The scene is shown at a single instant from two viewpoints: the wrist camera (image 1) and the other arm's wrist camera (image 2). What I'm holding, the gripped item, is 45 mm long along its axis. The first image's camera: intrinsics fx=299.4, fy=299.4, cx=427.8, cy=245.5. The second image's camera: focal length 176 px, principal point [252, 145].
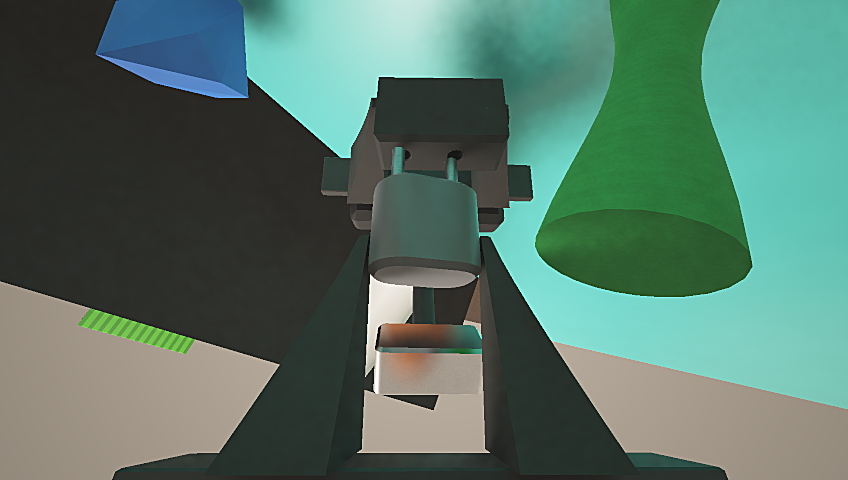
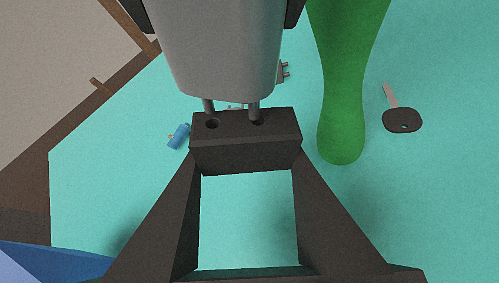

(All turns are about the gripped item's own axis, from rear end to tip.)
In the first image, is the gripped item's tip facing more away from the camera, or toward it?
away

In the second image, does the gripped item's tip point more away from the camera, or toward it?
away

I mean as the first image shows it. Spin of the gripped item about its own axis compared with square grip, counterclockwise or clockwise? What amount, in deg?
16.3° clockwise
